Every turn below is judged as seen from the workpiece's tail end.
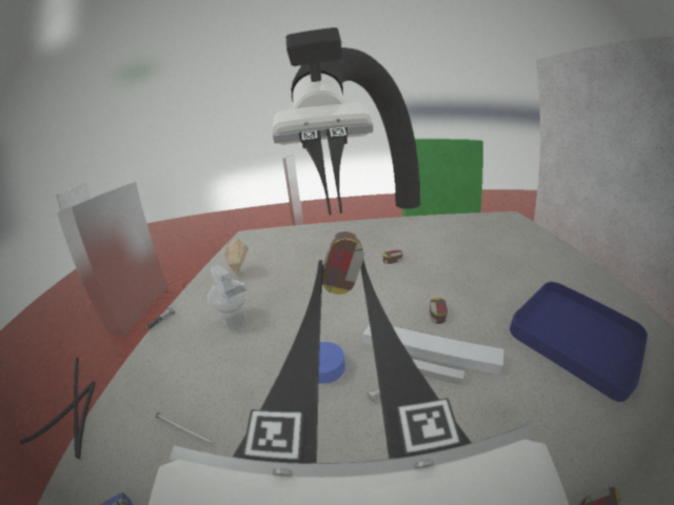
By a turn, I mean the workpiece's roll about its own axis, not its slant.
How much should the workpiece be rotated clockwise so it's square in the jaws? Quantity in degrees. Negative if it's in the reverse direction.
-19
